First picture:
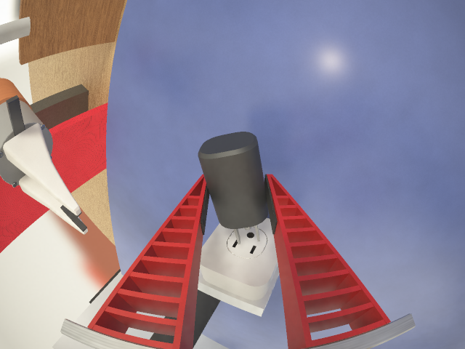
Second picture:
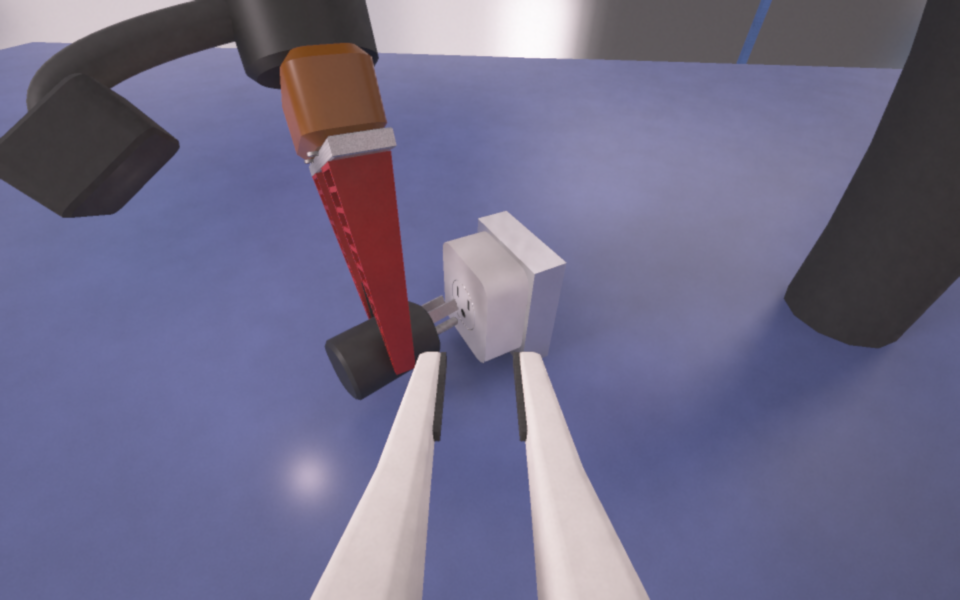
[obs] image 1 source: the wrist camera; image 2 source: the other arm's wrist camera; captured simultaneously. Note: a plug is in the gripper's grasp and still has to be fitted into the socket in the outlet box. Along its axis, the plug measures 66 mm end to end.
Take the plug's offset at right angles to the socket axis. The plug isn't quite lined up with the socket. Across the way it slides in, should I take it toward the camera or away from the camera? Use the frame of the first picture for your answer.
toward
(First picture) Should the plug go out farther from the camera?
No
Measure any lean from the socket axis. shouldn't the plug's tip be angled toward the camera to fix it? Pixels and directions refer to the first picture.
no
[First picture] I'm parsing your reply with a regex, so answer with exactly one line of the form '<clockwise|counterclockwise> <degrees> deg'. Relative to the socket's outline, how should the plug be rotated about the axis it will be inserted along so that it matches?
clockwise 26 deg
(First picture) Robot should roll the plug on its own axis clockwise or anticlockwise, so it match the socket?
clockwise
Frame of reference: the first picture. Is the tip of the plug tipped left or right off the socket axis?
Right
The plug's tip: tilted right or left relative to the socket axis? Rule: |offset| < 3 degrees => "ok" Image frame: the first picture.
Right
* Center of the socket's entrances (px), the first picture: [247, 241]
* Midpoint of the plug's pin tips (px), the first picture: [248, 234]
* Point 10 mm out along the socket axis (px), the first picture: [247, 231]
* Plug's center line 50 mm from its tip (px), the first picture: [233, 168]
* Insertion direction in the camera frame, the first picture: [0.03, 0.83, 0.55]
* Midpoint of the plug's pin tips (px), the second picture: [452, 310]
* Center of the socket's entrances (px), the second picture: [463, 305]
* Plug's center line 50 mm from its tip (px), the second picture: [370, 355]
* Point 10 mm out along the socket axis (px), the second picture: [446, 311]
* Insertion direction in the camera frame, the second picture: [0.88, -0.31, 0.37]
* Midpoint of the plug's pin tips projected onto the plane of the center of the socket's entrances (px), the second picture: [463, 306]
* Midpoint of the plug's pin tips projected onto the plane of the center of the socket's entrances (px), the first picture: [248, 239]
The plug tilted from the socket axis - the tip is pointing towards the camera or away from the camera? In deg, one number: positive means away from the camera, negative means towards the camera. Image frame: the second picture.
8
